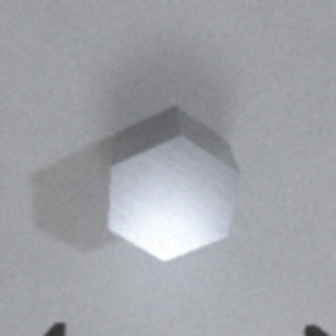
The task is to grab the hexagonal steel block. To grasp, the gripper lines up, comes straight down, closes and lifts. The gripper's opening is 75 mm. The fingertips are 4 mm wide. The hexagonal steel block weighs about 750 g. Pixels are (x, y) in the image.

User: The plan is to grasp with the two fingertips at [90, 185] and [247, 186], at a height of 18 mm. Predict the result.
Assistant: It's held firmly, and lifts cleanly.
